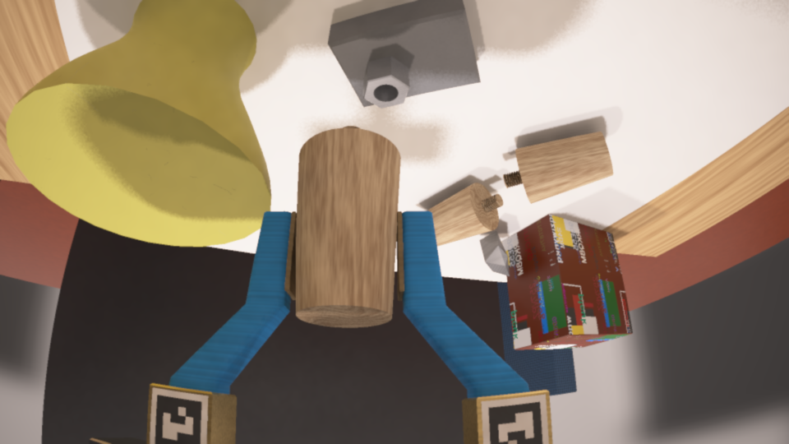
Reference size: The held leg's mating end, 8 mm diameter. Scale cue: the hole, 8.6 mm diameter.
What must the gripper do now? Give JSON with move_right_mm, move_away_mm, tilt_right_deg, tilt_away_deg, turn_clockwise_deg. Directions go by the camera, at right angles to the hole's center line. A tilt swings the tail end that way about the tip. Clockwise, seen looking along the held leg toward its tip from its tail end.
{"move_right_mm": 10.8, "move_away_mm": 4.5, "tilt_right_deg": 0, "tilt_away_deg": 1, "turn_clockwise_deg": 0}
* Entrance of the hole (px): (386, 93)
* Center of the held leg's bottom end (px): (351, 133)
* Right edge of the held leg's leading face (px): (363, 133)
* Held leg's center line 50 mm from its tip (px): (344, 295)
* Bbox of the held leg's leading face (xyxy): [338, 125, 363, 141]
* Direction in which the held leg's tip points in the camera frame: [-0.02, -0.88, 0.47]
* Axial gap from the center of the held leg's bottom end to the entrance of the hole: 21.9 mm
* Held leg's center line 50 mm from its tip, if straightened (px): (344, 296)
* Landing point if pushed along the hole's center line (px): (354, 83)
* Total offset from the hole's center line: 11.7 mm
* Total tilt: 1°
